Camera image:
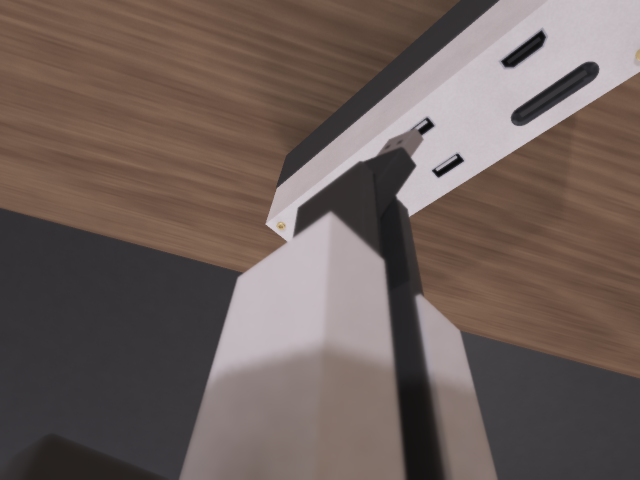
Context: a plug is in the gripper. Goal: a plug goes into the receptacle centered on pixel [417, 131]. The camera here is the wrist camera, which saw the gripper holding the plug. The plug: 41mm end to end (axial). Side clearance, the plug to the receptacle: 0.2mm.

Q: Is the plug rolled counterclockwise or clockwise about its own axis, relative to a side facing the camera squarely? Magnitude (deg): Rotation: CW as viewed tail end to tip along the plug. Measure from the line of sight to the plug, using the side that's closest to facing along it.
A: clockwise, 24°
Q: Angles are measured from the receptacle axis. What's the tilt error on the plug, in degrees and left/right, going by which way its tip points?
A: 31° right
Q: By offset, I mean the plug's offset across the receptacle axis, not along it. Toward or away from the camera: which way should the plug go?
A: Away from the camera
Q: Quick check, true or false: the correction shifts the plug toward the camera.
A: False
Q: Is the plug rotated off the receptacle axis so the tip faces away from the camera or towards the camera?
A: towards
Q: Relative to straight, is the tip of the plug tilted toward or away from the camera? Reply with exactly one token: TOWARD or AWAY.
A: TOWARD
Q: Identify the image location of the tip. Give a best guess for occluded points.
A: (406, 139)
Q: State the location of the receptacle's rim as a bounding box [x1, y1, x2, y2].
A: [400, 116, 435, 145]
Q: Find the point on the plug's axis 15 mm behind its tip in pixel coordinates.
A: (383, 169)
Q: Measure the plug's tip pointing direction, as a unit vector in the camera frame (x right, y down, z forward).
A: [0.54, -0.72, 0.44]
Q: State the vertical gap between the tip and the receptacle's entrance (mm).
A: 31.2 mm
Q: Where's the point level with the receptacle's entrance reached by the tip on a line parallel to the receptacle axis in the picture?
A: (401, 99)
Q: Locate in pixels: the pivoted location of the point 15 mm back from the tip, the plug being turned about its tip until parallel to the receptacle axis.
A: (409, 163)
